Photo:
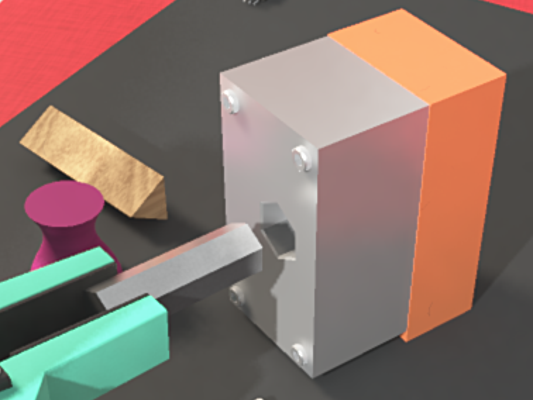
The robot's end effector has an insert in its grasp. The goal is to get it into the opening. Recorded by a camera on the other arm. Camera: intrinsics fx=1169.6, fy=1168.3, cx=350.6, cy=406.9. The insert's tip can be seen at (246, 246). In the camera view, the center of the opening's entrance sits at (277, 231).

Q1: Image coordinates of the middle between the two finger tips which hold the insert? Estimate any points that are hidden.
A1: (133, 302)

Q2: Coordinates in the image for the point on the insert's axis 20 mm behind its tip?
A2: (185, 275)

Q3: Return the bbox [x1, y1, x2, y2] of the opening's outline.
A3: [260, 204, 294, 258]

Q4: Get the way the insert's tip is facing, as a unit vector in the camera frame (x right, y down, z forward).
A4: [0.74, -0.44, 0.50]

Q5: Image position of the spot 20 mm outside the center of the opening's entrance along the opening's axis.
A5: (214, 257)

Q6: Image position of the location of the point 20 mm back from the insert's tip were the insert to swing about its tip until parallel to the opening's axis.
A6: (182, 274)

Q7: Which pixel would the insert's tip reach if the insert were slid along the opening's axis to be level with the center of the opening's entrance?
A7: (279, 232)

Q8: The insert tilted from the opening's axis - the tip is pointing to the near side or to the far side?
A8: far side

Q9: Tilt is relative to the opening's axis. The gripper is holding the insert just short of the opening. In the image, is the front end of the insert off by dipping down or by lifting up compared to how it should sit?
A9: up

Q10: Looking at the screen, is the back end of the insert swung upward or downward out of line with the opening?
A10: downward

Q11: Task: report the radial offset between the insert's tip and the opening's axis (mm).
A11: 1
